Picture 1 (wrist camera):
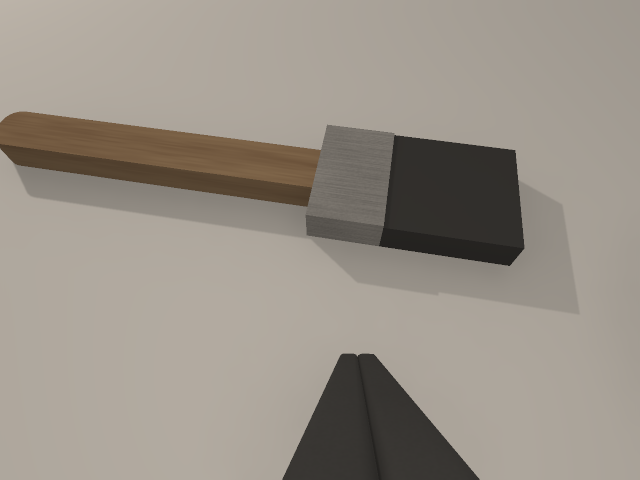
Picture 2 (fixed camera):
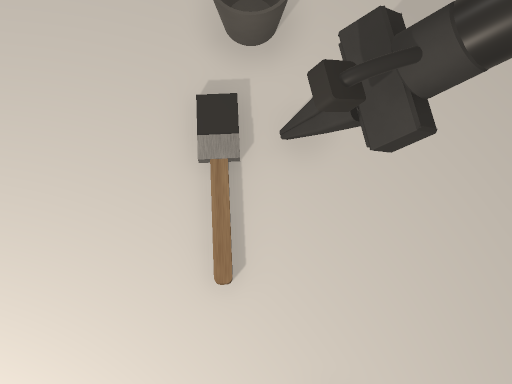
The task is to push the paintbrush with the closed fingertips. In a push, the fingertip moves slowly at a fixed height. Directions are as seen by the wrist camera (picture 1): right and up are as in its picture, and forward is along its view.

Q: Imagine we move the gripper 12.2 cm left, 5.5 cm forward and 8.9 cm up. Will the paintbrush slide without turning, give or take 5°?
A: No.

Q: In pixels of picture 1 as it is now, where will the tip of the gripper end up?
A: (50, 111)
